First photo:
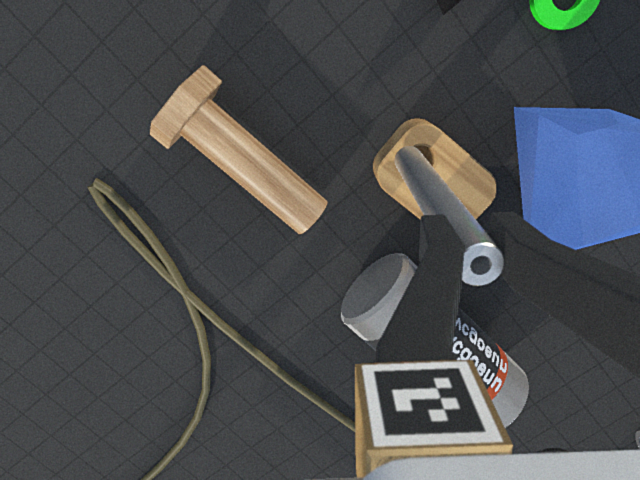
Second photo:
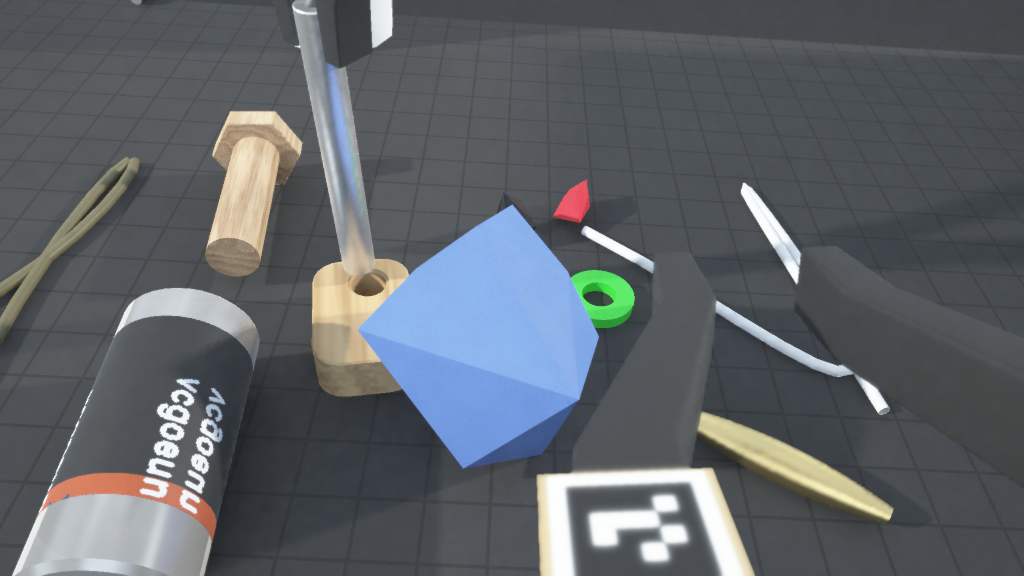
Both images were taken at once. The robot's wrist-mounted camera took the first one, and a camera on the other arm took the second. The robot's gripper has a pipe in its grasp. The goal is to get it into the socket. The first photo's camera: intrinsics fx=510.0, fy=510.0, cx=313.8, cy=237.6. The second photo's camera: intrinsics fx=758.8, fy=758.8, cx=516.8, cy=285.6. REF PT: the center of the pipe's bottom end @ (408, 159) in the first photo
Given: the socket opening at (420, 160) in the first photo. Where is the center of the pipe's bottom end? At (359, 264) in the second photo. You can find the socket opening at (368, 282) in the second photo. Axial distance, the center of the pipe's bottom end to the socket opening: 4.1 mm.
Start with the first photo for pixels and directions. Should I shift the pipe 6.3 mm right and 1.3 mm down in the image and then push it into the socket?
Not yet. Swing the pipe's back end 3° up in the image, pivoting on its tip. Then make that move, and guide it straight in.
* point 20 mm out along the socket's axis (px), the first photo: (430, 170)
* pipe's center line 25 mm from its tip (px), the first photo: (419, 176)
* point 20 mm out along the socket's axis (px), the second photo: (364, 241)
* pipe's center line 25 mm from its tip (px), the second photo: (350, 213)
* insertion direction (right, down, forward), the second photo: [-0.06, 0.72, 0.69]
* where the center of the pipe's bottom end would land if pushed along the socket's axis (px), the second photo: (360, 272)
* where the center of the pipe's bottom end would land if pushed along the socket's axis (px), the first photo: (406, 157)
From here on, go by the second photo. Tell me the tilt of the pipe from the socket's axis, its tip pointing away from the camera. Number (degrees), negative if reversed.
2
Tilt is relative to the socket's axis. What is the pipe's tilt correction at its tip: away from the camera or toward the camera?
The tip needs 2° toward the camera.
